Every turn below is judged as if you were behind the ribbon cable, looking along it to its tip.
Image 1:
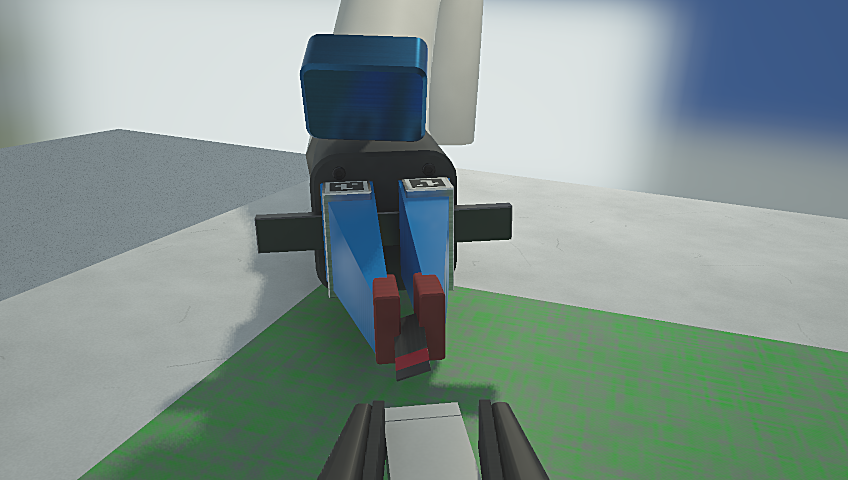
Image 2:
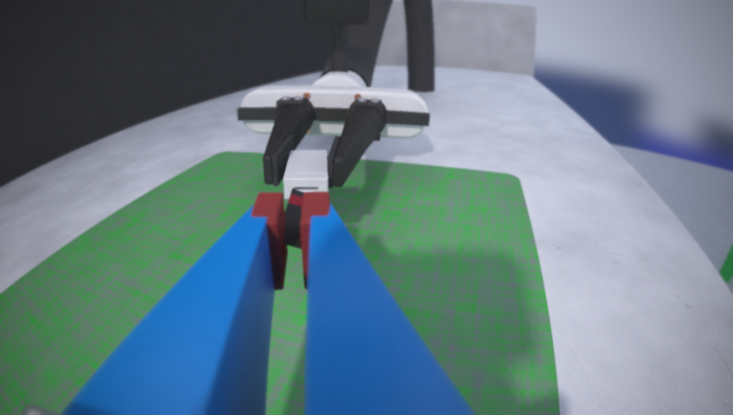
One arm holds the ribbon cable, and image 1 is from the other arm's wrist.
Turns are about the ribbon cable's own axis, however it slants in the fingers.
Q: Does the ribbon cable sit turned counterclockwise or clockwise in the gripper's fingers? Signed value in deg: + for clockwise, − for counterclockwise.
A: 18
